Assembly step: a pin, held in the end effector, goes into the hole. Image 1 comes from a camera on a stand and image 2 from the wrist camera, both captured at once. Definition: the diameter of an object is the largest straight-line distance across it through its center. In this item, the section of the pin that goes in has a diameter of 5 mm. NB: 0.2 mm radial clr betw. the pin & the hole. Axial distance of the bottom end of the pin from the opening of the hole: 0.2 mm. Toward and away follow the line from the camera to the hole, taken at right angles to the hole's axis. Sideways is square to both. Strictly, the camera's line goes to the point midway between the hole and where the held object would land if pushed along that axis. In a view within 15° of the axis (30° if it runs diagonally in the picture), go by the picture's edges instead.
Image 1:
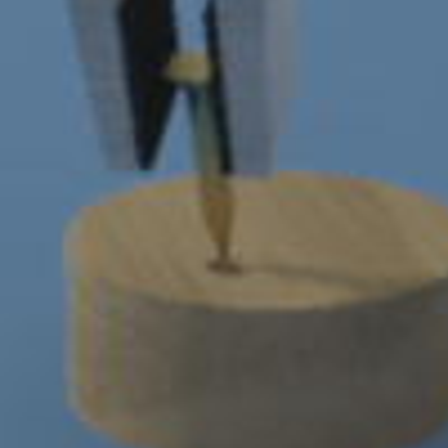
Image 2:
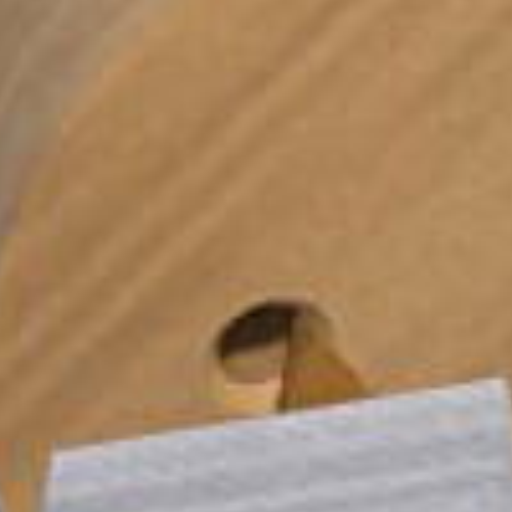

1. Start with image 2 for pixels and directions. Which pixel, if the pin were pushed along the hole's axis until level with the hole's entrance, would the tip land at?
(299, 322)
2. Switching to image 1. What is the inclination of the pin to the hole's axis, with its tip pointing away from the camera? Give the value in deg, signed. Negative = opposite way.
6.9
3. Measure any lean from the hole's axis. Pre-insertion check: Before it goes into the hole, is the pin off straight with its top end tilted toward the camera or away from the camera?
Its top end is tilted 6.9° toward the camera.
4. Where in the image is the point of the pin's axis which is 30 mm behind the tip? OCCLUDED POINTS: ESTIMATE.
(199, 64)
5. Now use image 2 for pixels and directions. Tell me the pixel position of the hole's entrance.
(269, 356)
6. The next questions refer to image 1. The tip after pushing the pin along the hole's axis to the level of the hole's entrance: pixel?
(224, 260)
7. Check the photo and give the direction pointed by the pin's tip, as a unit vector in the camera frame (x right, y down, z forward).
[0.13, 0.81, 0.57]
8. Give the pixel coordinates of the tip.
(224, 258)
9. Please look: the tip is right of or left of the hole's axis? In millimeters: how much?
Left, 0.9 mm
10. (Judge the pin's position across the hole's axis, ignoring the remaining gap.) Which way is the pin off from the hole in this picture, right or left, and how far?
Left, 0.9 mm
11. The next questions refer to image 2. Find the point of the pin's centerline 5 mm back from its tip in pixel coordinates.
(315, 379)
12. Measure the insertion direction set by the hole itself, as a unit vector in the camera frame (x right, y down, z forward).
[-0.35, -0.39, 0.85]
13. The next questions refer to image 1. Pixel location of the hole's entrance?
(230, 265)
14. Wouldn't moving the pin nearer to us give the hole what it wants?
Yes
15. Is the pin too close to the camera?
No.
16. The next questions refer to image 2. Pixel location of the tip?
(300, 324)
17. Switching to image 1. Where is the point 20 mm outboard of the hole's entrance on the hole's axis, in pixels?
(231, 130)
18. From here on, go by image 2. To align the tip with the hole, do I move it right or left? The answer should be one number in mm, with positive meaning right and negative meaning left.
-2.3
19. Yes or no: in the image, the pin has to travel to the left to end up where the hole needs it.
Yes
